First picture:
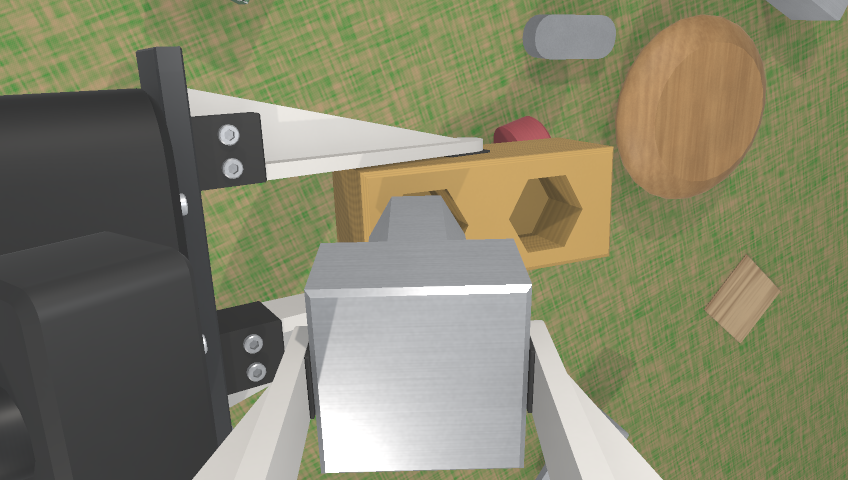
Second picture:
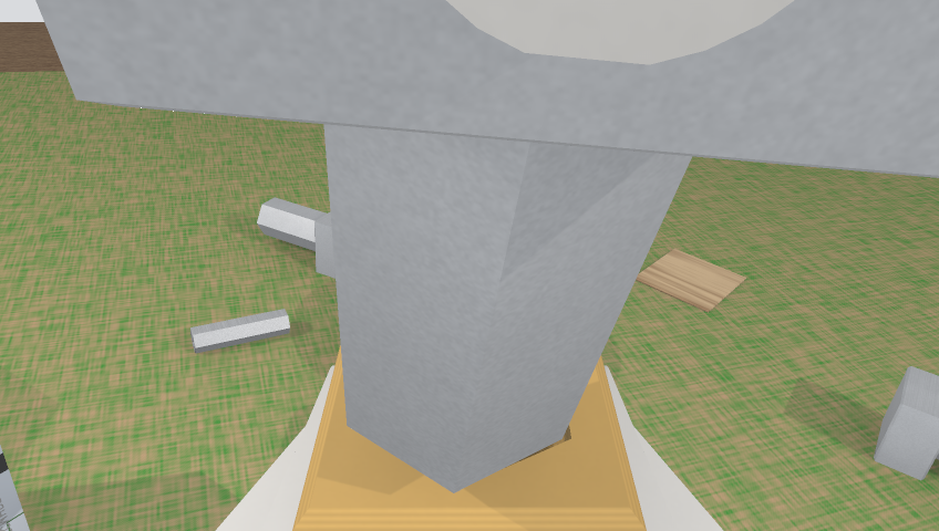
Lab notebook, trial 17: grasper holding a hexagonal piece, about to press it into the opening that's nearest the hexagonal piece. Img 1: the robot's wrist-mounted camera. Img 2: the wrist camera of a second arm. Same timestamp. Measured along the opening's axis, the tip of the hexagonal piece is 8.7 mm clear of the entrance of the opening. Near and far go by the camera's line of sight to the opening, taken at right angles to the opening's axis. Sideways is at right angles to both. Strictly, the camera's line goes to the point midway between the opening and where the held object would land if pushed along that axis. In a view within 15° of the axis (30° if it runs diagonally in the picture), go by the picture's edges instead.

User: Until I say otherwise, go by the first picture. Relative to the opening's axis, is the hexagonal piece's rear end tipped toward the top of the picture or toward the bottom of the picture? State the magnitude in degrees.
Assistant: 17° down
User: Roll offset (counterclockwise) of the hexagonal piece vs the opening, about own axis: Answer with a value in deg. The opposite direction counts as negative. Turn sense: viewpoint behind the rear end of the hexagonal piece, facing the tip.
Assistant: 0
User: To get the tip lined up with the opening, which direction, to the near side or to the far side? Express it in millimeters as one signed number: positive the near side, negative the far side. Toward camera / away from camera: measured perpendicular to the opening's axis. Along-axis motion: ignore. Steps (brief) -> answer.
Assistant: The first picture: tip at (417, 235), opening at (427, 230)
The second picture: tip at (457, 377), opening at (471, 400)
Let g be the gap along the axis, d the offset away from the first picture's camera, and s the offset downward in the first picture
s ≈ 2.5 mm
In the first picture it looks -1.6 mm out along the axis: 0.44 g + 0.9 d - 0.01 s = -1.6
In the second picture it looks 2.4 mm out along the axis: 0.76 g + 0.53 d - 0.38 s = 2.4
Solving: g = 8.5 mm, d = -5.9 mm
So: -5.9
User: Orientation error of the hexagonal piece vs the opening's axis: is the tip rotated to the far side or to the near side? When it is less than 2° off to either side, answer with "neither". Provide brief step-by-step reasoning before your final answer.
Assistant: Tip at (417, 235)
50 mm back along its center line: (419, 326)
If it were straight, that would be at (510, 293)
The difference has a component of 51.4 px to the near side
At about 4.33 px/mm, that's 51.4 / 4.33 = 11.9 mm
Its rear end leans asin(11.9 / 50) = 14° that way, so its tip points to the far side
So: Far side
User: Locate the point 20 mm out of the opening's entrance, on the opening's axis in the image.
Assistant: (457, 248)
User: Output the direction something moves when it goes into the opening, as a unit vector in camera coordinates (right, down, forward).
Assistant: [-0.38, -0.23, 0.90]
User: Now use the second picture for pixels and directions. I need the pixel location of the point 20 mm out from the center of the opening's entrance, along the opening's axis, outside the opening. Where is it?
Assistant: (472, 256)
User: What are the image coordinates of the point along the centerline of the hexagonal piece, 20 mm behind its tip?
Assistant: (477, 261)
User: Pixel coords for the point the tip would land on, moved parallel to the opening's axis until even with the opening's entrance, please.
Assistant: (458, 437)
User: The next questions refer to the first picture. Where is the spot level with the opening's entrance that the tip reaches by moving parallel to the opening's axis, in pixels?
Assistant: (405, 228)
